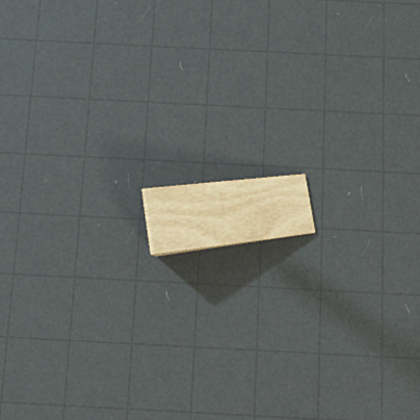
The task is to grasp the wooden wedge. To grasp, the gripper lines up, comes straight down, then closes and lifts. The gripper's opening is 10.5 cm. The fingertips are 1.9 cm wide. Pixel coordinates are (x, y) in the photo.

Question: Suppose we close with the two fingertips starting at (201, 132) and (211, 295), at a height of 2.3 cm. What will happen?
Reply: It's held firmly, and lifts cleanly.
